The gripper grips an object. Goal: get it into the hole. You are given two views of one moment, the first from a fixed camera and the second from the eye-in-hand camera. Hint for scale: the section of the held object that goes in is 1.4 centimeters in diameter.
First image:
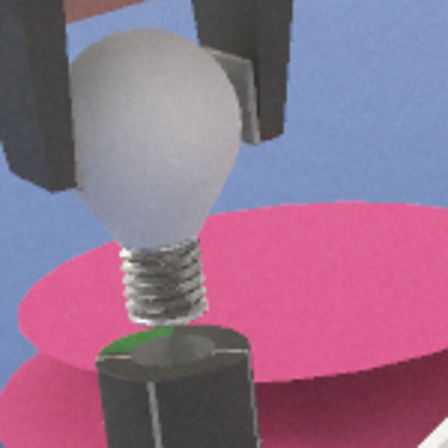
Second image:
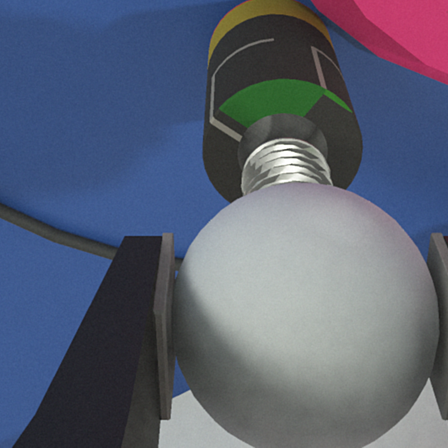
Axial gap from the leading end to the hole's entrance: 7 mm
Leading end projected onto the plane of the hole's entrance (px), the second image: [282, 153]
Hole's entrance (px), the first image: [172, 350]
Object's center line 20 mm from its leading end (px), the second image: [294, 251]
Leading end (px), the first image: [168, 313]
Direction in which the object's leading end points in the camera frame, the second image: [0.00, -0.46, 0.89]
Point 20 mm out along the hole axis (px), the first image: [158, 237]
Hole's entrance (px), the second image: [282, 153]
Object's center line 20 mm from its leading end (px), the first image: [154, 199]
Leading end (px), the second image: [285, 173]
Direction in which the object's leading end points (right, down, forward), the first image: [0.10, 0.90, 0.43]
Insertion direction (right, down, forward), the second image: [0.00, -0.46, 0.89]
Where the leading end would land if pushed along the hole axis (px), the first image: [172, 350]

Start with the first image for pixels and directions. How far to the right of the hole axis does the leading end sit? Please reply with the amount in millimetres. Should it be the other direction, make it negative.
0
